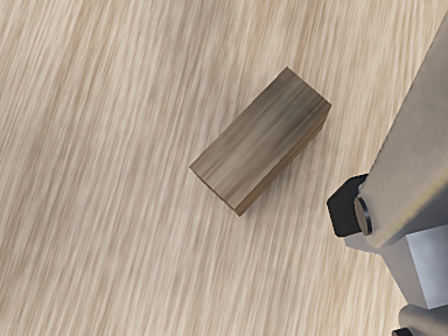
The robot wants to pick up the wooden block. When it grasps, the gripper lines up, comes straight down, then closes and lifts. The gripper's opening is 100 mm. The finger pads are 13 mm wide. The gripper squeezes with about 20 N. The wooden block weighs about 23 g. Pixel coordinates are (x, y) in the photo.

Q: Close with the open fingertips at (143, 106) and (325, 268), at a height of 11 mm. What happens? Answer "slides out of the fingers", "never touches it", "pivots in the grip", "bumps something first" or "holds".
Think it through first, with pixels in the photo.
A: Way in: clear.
The fingers overlap it by 22 mm from their tips.
Width at the pads: 22 mm
Once gripped, the pads press on it head-on.
Weight: about 23 g
Center of mass: (262, 145), 19 mm horizontally from the middle of where it's gripped
The pads can hold that.
Answer: holds
